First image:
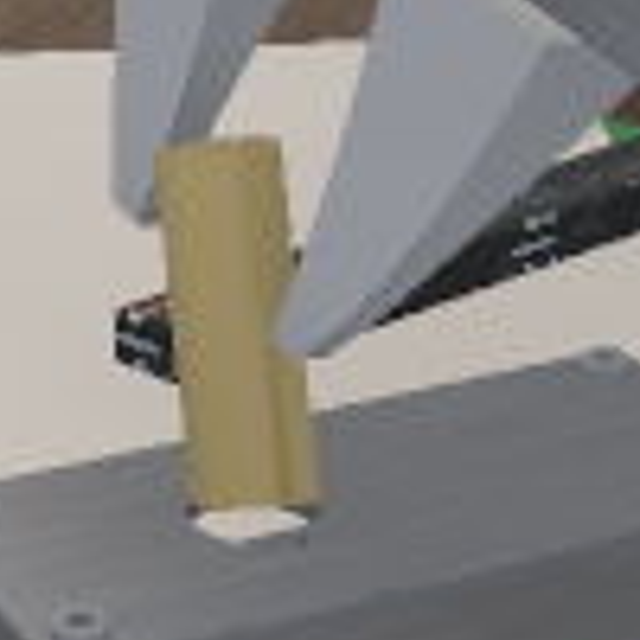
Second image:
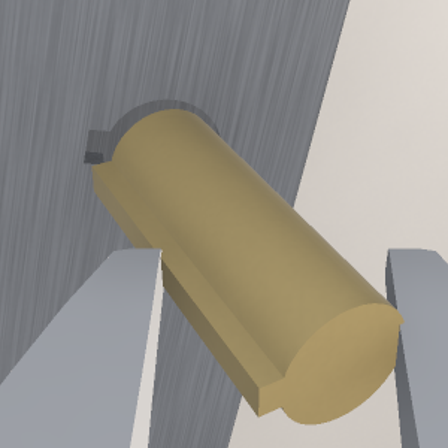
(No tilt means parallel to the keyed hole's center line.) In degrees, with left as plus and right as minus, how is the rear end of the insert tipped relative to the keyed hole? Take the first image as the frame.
+8°
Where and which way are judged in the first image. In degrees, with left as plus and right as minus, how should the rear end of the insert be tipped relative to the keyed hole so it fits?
-8°
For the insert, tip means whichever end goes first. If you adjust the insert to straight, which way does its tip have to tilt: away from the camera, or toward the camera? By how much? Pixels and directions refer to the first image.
Away from the camera, 15 degrees
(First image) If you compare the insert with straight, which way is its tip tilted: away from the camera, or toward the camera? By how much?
Toward the camera, 15 degrees
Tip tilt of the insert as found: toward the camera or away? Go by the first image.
As found, the tip is tilted 15° toward the camera.
